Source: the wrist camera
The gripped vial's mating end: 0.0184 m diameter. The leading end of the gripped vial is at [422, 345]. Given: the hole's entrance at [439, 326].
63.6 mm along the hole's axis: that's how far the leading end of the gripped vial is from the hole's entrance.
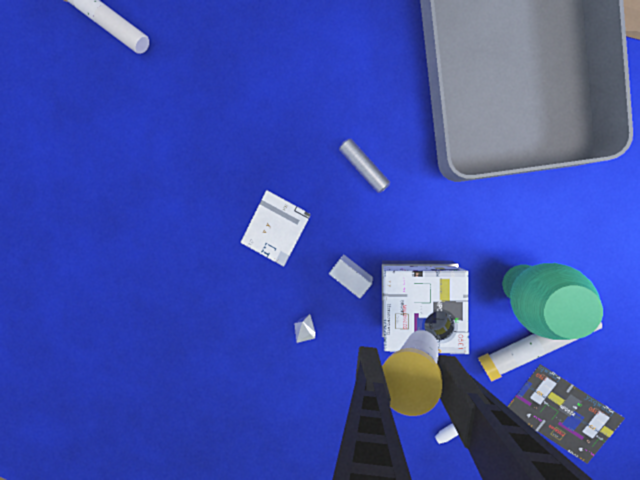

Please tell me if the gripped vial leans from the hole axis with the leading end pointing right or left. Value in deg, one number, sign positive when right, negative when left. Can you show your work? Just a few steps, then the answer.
Leading end at [422, 345]
50 mm back along its center line: [417, 359]
If it were straight, that would be at [432, 374]
The difference has a component of 15.0 px left
At about 2.17 px/mm, that's 15.0 / 2.17 = 6.9 mm
Its rear end leans asin(6.9 / 50) = 8° that way, so its leading end points right
Answer: 8
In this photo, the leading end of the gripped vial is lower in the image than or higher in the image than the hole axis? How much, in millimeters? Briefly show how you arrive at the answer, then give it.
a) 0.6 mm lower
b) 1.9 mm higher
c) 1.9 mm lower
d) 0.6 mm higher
Leading end at [422, 345], hole at [439, 326]
Gap along the axis ≈ 63.6 mm
Pushed straight in, it lands at [413, 323]
Its miss has a component of 2.5 px up in the image
Scale that way ≈ 1.34 px/mm
Offset = 2.5 / 1.34 = 1.9 mm
Answer: b
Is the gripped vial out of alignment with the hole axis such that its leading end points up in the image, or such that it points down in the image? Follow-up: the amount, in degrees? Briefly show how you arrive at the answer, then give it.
Leading end at [422, 345]
50 mm back along its center line: [417, 359]
If it were straight, that would be at [432, 374]
The difference has a component of 13.6 px up in the image
At about 2.1 px/mm, that's 13.6 / 2.1 = 6.5 mm
Its rear end leans asin(6.5 / 50) = 7° that way, so its leading end points down in the image
Answer: 7° down
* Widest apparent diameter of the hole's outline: 31 px
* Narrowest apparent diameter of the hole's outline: 29 px
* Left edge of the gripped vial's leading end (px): [407, 345]
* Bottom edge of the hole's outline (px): [439, 341]
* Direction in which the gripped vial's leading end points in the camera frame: [0.28, 0.12, 0.95]
